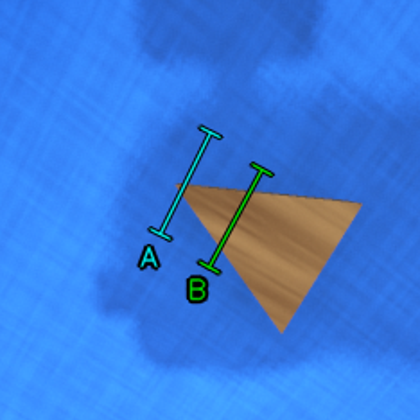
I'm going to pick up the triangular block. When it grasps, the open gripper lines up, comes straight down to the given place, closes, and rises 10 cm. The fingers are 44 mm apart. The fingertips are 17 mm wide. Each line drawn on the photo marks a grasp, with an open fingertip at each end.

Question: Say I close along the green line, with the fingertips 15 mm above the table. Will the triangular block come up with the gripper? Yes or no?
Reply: Yes
